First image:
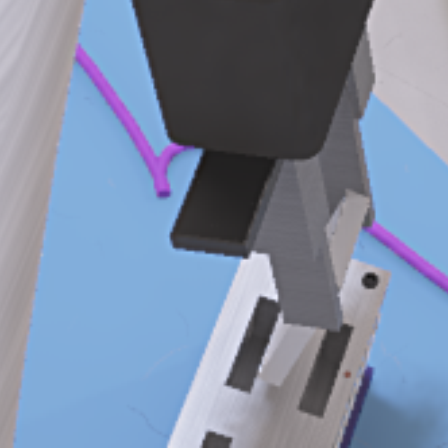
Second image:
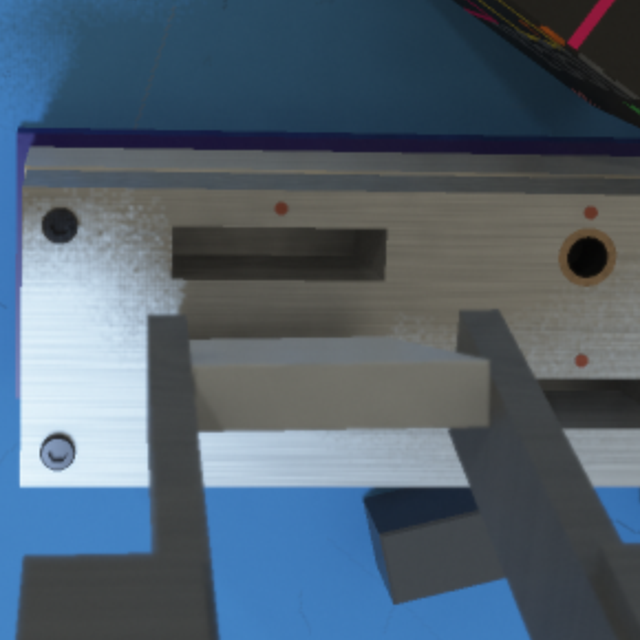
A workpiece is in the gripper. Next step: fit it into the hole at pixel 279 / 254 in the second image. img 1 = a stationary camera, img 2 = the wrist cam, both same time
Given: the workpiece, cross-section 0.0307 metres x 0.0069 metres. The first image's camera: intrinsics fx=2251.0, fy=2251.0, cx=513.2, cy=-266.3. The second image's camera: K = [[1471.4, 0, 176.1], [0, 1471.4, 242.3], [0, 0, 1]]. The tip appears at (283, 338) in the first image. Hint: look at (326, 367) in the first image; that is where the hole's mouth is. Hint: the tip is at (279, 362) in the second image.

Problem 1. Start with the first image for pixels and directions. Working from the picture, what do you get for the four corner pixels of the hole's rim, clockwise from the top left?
(329, 318), (354, 326), (322, 418), (297, 409)
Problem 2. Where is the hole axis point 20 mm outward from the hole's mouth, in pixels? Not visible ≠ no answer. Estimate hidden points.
(335, 334)
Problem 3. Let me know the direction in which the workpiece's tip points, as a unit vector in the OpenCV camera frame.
[-0.36, 0.65, 0.67]
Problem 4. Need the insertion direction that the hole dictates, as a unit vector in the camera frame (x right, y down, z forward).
[-0.19, 0.68, 0.70]
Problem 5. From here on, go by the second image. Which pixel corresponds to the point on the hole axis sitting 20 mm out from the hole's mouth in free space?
(300, 277)
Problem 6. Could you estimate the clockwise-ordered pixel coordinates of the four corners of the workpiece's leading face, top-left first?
(172, 339), (385, 336), (386, 384), (173, 388)
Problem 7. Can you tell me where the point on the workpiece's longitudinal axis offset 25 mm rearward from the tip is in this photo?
(300, 373)
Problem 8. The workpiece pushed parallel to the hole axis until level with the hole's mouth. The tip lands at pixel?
(272, 351)
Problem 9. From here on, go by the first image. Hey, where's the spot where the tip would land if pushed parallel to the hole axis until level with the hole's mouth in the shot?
(280, 350)
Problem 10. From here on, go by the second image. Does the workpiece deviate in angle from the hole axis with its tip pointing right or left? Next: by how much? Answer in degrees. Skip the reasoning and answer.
Right, 2°
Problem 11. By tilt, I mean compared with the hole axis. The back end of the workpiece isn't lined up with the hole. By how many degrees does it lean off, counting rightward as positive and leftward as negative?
-2°
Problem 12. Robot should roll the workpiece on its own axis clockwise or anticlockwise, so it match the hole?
clockwise
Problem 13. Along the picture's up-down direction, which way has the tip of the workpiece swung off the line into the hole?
Downward
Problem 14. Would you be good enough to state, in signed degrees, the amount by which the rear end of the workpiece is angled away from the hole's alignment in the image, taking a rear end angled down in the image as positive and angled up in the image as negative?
-10°
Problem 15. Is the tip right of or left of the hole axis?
Left
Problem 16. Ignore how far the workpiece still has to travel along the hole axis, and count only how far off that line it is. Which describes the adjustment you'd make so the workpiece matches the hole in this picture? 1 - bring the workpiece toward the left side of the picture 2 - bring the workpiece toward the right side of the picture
2
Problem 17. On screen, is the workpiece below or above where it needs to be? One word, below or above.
below
